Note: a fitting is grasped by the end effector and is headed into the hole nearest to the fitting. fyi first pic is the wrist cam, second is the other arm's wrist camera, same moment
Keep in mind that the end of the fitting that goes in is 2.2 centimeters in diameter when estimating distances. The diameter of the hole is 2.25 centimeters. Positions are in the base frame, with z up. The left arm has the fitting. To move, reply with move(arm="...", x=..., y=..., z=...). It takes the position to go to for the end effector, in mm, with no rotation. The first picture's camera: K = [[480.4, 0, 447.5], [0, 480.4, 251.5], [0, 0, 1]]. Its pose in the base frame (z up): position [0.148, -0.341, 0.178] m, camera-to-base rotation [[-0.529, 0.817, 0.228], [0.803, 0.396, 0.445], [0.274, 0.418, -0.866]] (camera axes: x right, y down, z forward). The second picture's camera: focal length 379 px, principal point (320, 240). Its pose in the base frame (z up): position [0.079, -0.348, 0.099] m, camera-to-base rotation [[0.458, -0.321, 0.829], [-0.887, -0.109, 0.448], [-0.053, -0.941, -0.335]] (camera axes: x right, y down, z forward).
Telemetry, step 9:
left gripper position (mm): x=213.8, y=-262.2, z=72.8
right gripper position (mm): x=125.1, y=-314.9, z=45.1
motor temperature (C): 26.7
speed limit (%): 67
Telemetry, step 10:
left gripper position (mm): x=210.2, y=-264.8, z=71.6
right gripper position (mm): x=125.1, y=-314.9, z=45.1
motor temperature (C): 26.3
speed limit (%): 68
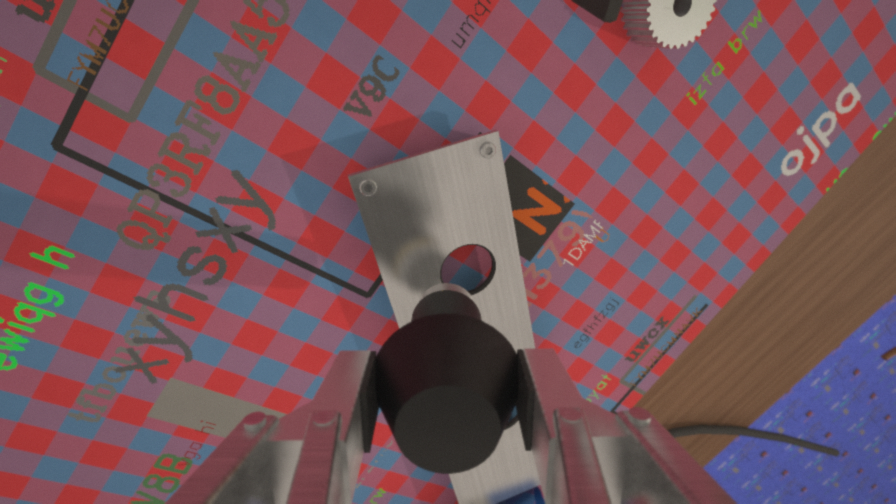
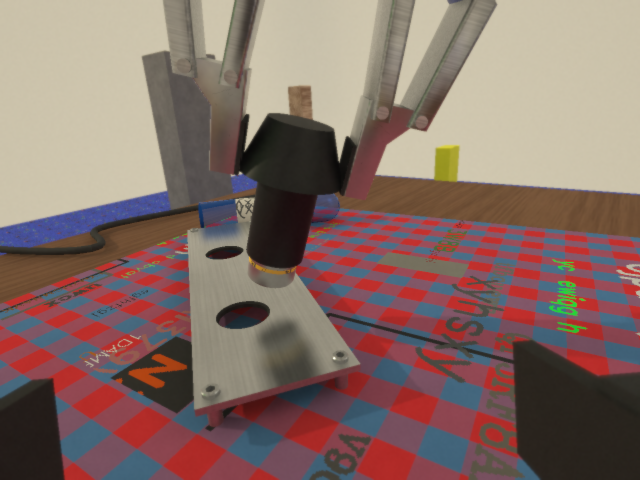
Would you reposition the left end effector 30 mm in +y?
move(arm="left", x=210.2, y=-234.8, z=71.6)
